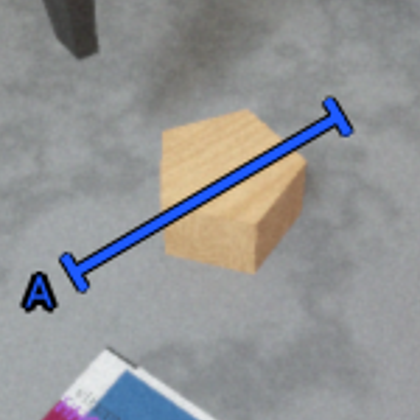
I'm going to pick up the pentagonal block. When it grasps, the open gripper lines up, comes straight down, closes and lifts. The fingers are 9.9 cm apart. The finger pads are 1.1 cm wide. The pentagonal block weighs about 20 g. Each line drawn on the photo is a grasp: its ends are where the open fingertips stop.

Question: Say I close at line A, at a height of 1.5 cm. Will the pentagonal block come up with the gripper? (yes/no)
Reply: yes
